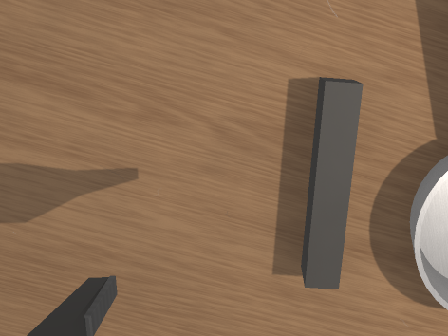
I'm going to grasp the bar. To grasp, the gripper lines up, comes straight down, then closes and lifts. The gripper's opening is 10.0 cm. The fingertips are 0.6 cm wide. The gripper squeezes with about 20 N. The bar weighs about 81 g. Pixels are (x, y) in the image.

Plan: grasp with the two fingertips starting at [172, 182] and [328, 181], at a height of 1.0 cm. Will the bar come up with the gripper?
No.
